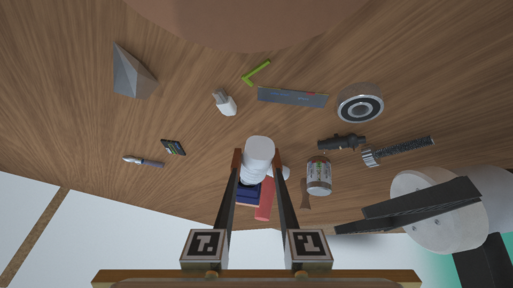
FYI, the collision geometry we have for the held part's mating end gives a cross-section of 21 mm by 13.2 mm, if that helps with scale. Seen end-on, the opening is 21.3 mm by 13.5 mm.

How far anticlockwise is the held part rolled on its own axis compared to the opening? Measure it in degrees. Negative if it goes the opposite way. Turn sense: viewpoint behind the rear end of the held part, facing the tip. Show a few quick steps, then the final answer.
Across its tip, its midline runs from (240, 179) to (258, 180)
Matched to the opening, that would run from (240, 177) to (258, 181)
So it's rolled about 9° anticlockwise
So: 9
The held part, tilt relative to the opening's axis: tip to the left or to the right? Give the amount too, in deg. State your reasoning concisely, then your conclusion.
Tip at (249, 179)
50 mm back along its center line: (257, 157)
If it were straight, that would be at (248, 158)
The difference has a component of 9.0 px to the right
At about 1.12 px/mm, that's 9.0 / 1.12 = 8.0 mm
Its rear end leans asin(8.0 / 50) = 9° that way, so its tip points to the left
So: left, 9 deg
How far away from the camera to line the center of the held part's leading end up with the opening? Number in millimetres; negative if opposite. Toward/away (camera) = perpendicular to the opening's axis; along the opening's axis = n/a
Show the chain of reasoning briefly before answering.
Tip at (249, 179), opening at (247, 181)
Gap along the axis ≈ 8.4 mm
Pushed straight in, it lands at (249, 182)
Its miss has a component of 0.9 px nearer to the camera
Scale that way ≈ 0.83 px/mm
Offset = 0.9 / 0.83 = 1.1 mm
So: 1.1
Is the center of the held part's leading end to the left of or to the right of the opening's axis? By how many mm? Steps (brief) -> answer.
Tip at (249, 179), opening at (247, 181)
Gap along the axis ≈ 8.4 mm
Pushed straight in, it lands at (249, 182)
Its miss has a component of 2.6 px to the right
Scale that way ≈ 0.88 px/mm
Offset = 2.6 / 0.88 = 3.0 mm
So: right, 3.0 mm
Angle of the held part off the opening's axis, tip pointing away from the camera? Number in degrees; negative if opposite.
-1
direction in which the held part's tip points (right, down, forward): [-0.16, 0.54, 0.83]
